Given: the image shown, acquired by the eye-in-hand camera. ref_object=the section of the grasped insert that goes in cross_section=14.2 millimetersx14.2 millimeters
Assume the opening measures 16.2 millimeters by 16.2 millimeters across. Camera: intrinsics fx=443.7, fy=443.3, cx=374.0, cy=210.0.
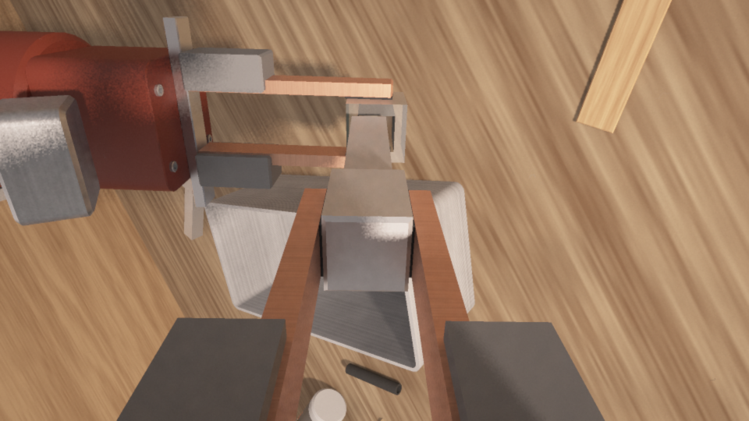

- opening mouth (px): [376, 134]
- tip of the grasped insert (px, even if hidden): [368, 132]
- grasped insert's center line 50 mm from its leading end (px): [367, 176]
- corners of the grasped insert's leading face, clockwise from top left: [354, 117], [383, 118], [382, 146], [354, 145]
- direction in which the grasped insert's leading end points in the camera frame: [-0.01, -0.44, 0.90]
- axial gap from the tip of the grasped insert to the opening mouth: 6 mm
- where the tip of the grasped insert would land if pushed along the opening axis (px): [368, 128]
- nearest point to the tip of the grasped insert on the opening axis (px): [376, 138]
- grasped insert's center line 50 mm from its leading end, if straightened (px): [367, 176]

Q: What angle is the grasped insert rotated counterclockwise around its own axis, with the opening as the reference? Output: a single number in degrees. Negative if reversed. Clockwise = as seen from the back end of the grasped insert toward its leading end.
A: 0

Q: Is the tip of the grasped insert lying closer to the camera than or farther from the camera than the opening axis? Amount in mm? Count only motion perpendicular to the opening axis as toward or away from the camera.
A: closer, 3 mm

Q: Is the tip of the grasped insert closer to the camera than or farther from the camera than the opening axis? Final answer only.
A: closer
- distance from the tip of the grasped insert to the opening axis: 4 mm
